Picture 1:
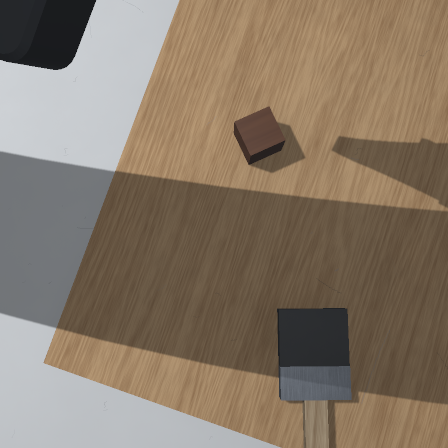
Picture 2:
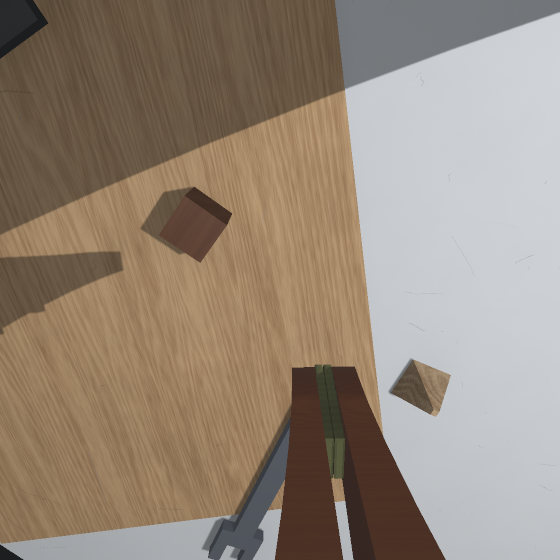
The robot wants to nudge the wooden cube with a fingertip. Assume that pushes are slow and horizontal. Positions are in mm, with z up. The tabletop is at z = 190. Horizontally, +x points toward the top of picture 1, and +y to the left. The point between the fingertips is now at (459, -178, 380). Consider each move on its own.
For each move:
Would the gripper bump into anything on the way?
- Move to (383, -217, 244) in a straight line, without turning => No.
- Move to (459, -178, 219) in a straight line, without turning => No.
